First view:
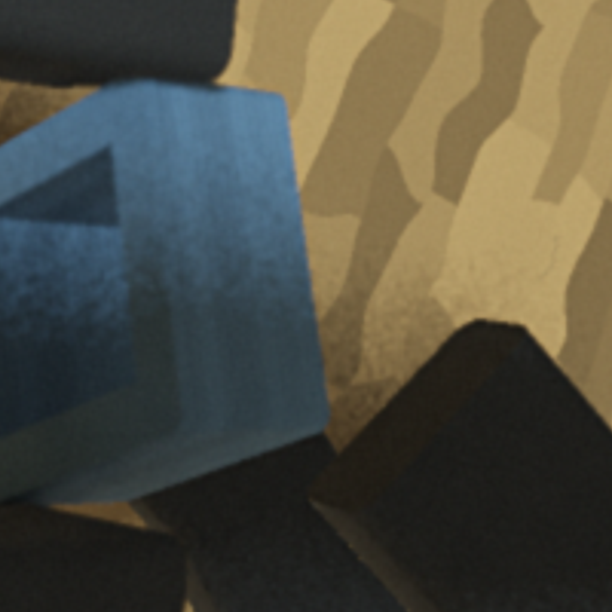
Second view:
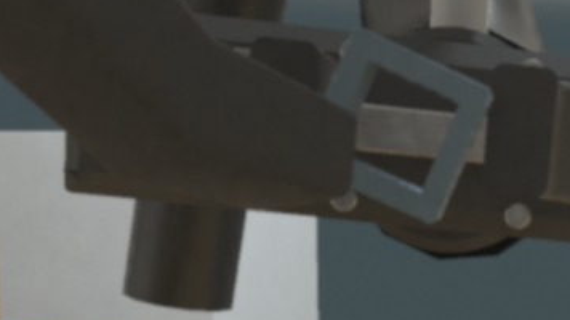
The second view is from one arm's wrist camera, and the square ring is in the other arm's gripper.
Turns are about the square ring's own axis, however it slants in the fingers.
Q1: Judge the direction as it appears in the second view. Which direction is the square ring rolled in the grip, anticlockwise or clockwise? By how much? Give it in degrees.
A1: 19° clockwise
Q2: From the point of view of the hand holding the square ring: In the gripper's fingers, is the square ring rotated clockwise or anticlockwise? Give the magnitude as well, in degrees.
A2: 19° anticlockwise
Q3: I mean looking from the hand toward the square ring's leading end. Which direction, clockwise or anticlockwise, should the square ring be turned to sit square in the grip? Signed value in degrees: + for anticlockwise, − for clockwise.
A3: -19
